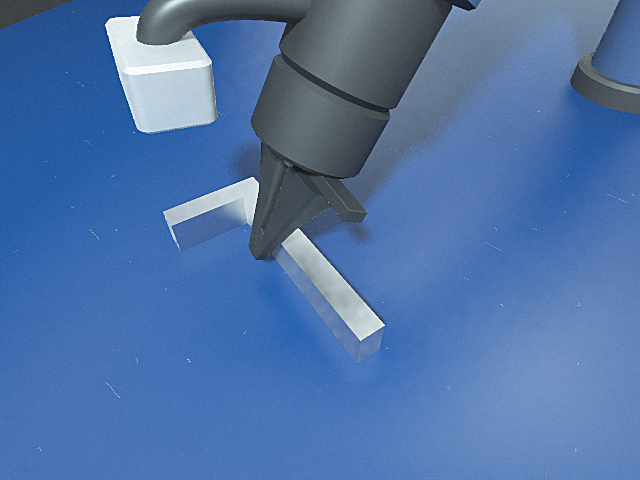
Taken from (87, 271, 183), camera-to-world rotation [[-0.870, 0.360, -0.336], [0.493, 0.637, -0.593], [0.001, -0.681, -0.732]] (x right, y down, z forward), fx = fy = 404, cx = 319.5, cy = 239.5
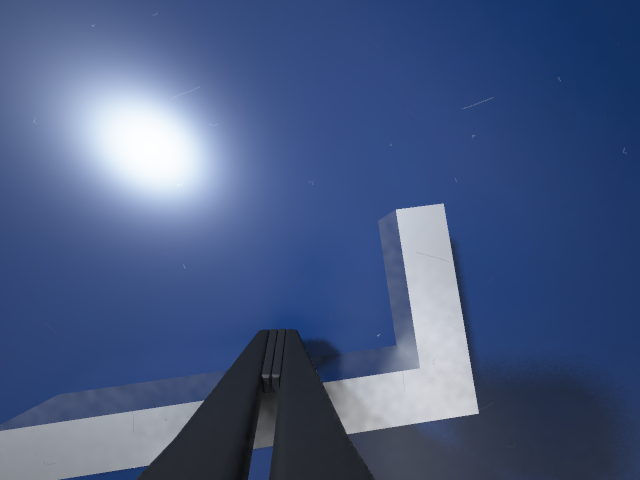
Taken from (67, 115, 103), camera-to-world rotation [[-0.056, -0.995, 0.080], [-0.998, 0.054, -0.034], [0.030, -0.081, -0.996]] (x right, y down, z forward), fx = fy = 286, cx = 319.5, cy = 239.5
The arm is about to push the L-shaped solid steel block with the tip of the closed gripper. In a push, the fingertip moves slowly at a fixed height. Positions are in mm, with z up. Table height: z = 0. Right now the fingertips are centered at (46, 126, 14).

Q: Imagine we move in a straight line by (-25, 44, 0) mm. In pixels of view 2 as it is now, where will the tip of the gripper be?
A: (130, 436)

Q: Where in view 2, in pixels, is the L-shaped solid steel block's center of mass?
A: (292, 370)

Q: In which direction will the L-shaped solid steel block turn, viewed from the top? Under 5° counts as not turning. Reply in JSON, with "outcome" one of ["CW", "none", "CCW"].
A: {"outcome": "CCW"}
